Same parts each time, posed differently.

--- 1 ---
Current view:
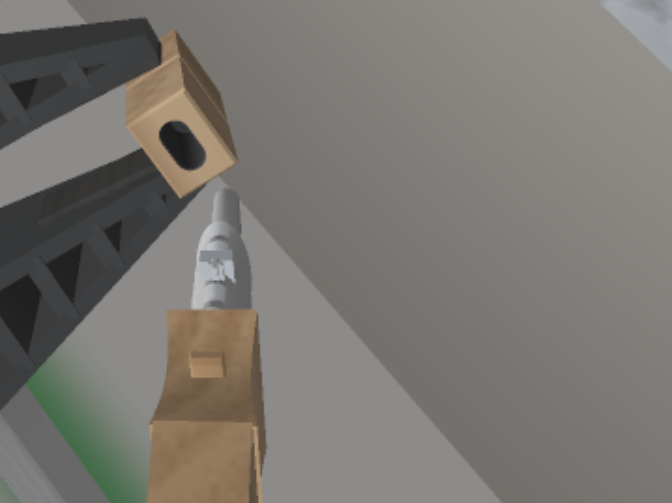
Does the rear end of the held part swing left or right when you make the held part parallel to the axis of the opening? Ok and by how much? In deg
9 degrees right
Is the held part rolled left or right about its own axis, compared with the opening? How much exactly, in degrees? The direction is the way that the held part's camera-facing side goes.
29 degrees right
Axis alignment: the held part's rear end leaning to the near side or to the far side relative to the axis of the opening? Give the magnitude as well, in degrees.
4 degrees to the far side
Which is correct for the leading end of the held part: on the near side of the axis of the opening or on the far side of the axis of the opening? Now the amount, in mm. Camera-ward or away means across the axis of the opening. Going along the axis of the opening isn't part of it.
2.5 mm to the far side
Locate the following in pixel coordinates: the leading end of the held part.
(227, 211)
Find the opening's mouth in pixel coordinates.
(182, 145)
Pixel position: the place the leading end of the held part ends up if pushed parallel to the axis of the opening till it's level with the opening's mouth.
(216, 159)

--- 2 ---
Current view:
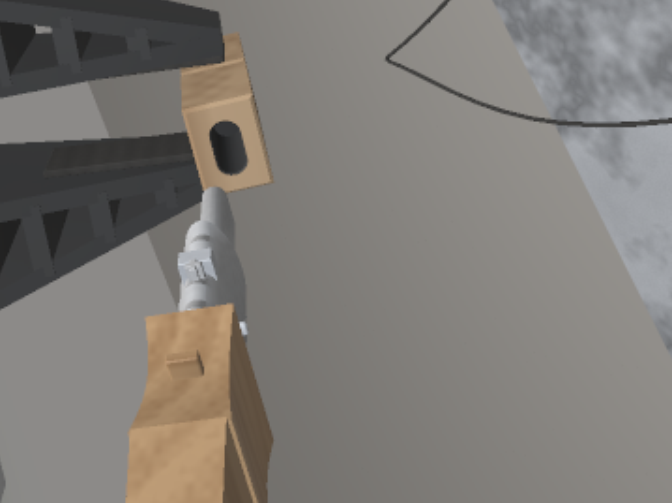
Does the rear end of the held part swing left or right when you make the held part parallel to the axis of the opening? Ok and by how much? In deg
5 degrees right
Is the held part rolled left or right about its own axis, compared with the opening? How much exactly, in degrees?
0 degrees
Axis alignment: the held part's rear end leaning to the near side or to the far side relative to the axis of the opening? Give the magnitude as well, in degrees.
5 degrees to the far side
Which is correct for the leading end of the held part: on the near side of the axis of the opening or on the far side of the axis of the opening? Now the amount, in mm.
1.5 mm to the far side
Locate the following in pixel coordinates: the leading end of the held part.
(218, 209)
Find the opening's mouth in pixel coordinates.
(228, 148)
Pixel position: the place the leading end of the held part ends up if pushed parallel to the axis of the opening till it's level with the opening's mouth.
(214, 161)

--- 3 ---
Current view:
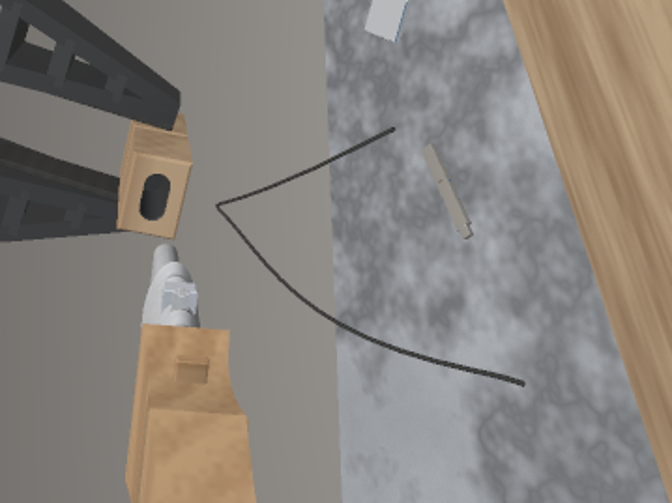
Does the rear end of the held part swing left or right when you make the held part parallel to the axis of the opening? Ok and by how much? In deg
1 degree left
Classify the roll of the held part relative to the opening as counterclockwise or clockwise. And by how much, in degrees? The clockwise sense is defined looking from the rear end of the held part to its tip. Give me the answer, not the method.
6 degrees counterclockwise
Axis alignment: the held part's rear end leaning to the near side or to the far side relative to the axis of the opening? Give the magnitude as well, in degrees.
0 degrees
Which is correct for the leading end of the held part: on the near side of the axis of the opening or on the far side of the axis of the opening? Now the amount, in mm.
3.2 mm to the near side
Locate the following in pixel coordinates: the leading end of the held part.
(164, 268)
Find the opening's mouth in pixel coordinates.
(154, 197)
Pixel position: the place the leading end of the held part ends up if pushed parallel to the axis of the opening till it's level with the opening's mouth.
(157, 175)

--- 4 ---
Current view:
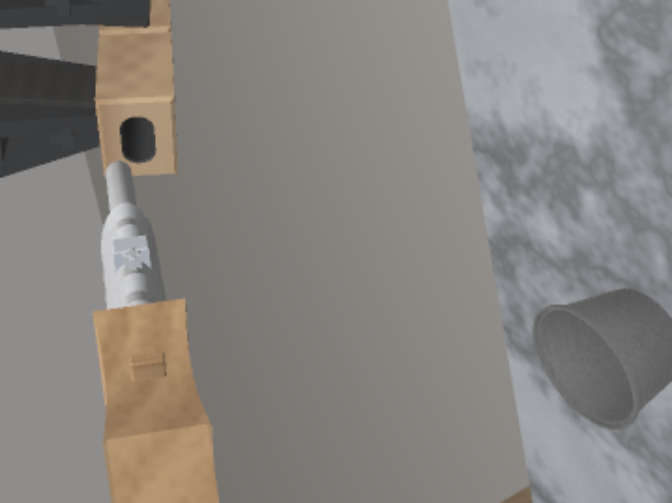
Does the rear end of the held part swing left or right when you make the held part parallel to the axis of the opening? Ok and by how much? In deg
6 degrees left
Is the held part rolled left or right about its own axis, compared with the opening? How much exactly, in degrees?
0 degrees
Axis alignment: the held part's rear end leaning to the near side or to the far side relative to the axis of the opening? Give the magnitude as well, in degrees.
9 degrees to the near side
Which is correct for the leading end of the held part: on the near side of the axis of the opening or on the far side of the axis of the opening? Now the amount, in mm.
0.0 mm
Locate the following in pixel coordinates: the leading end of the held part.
(119, 183)
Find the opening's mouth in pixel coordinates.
(138, 140)
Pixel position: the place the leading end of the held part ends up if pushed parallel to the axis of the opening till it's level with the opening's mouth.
(120, 140)

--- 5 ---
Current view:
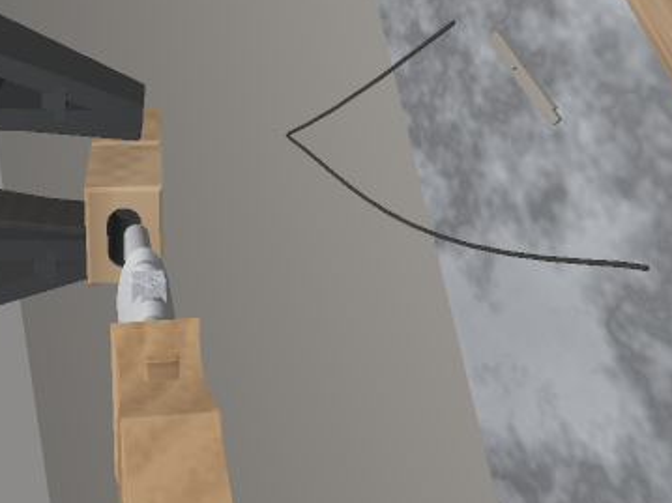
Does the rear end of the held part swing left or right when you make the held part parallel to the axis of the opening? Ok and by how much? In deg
5 degrees left
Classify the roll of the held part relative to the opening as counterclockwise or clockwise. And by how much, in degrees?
0 degrees
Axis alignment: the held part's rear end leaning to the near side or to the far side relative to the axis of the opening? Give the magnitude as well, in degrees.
1 degree to the near side
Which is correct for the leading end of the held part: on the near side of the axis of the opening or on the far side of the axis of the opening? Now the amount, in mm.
0.6 mm to the far side
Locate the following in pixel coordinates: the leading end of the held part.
(136, 248)
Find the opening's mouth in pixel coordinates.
(124, 238)
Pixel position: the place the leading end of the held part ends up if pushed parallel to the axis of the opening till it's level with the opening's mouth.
(136, 243)
